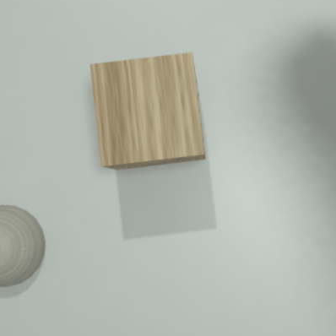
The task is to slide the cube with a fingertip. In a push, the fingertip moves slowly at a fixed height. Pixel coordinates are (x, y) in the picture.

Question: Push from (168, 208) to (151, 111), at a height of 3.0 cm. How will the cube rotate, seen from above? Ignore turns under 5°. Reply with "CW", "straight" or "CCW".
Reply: straight
